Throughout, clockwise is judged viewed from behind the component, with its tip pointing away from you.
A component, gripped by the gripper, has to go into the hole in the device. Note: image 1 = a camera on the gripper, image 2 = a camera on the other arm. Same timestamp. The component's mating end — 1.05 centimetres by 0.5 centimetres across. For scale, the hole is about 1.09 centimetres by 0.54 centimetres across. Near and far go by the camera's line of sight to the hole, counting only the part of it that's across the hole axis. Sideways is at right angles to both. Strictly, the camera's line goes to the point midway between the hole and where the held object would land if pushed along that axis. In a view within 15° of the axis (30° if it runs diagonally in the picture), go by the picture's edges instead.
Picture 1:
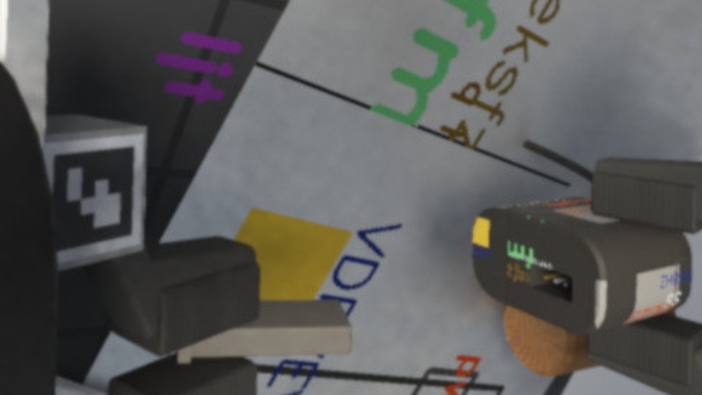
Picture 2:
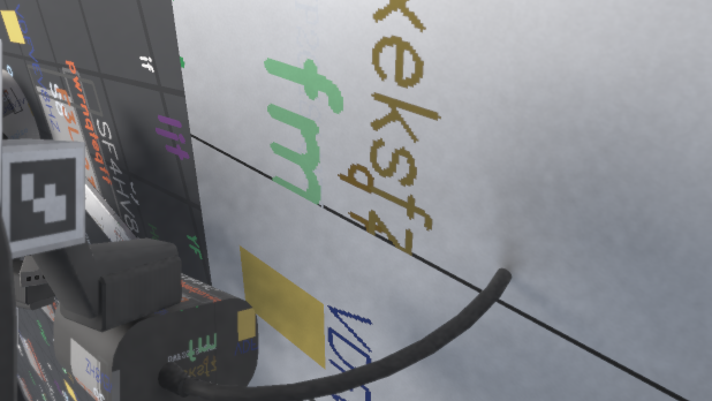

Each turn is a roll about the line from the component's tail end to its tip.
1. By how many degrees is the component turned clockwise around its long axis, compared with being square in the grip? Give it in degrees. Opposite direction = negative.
+5
